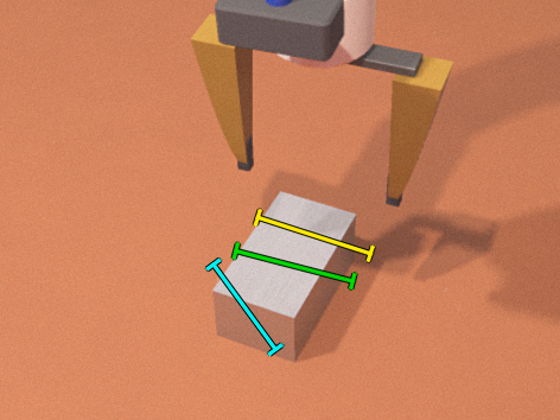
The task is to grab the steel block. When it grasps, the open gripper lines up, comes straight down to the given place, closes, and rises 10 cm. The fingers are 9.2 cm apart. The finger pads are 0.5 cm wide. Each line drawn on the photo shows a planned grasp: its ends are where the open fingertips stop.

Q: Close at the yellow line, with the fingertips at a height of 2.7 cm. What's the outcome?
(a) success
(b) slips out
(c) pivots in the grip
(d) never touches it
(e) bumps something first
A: c
